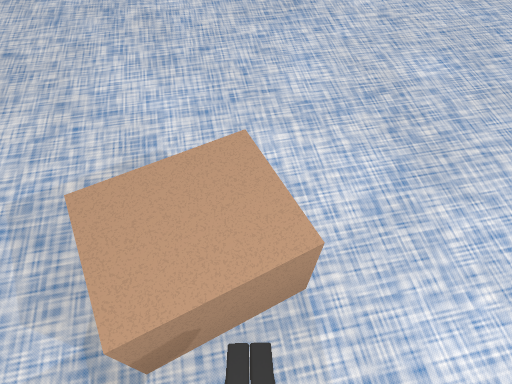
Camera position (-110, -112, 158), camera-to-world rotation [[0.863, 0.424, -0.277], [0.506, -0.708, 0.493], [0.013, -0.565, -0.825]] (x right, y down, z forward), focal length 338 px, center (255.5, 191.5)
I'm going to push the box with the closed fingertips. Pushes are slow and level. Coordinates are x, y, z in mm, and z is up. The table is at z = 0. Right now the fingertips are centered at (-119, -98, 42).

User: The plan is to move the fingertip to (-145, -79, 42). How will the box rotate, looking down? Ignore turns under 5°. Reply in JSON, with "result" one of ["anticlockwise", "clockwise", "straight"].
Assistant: {"result": "straight"}

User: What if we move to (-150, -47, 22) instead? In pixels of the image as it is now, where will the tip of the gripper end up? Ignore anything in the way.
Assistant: (248, 221)

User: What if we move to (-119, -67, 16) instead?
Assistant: (287, 297)

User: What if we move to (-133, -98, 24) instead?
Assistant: (216, 344)

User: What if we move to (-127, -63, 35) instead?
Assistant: (278, 265)
